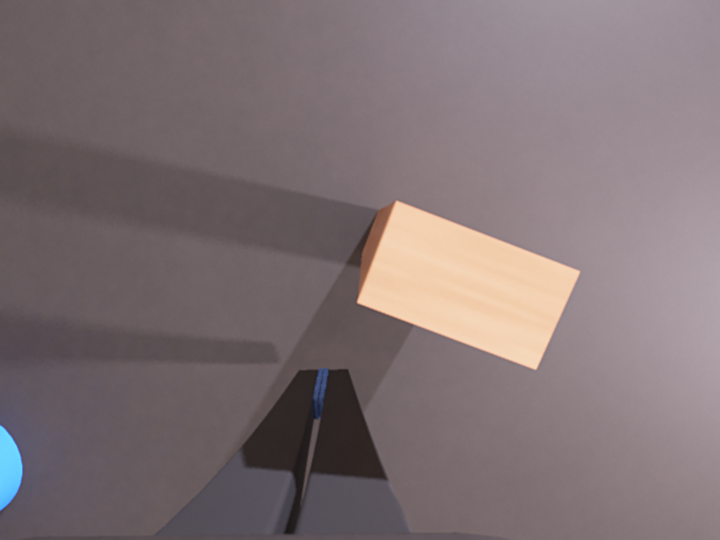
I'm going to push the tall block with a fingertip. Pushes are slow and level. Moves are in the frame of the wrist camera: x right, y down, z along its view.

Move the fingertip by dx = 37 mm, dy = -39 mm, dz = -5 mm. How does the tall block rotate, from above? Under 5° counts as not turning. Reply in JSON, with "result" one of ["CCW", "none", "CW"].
{"result": "CCW"}
